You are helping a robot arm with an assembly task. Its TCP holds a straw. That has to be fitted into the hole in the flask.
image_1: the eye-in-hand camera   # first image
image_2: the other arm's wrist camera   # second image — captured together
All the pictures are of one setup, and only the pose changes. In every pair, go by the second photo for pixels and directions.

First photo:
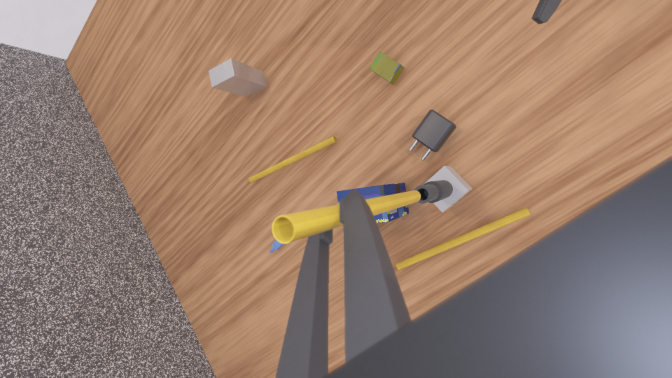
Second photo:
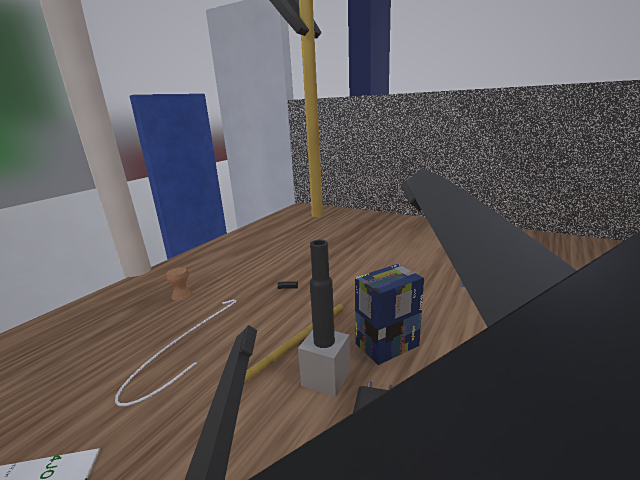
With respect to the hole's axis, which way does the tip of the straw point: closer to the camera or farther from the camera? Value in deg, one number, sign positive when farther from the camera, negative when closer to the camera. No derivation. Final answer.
0

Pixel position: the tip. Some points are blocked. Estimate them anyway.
(317, 215)

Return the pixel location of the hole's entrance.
(318, 242)

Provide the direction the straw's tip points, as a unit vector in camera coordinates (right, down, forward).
[0.05, 0.93, 0.37]

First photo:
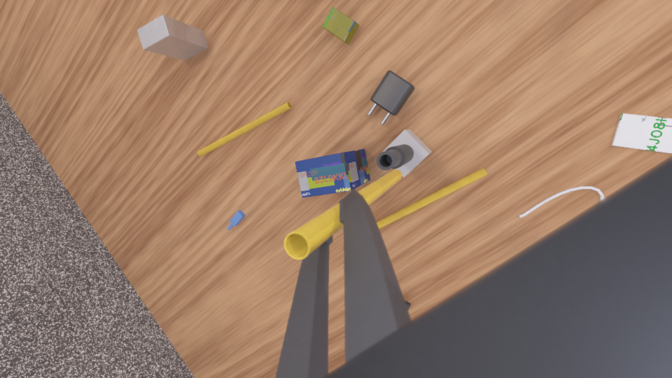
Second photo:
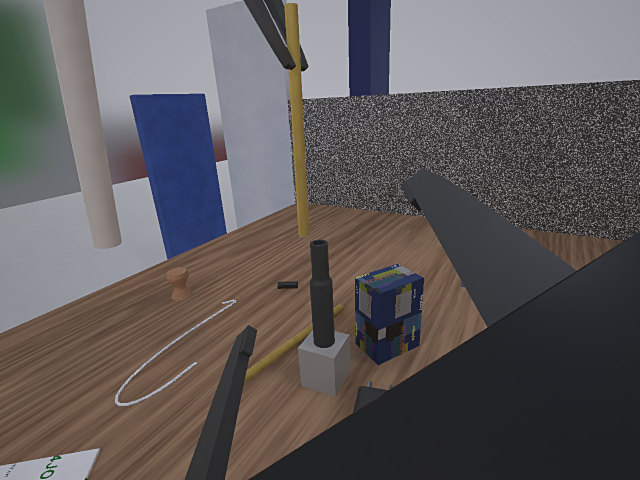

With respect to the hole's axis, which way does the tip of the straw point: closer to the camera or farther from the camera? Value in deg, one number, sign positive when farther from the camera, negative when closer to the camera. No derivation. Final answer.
-1

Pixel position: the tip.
(304, 235)

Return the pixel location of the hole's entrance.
(318, 242)

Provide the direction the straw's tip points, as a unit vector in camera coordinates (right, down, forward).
[0.04, 0.93, 0.35]
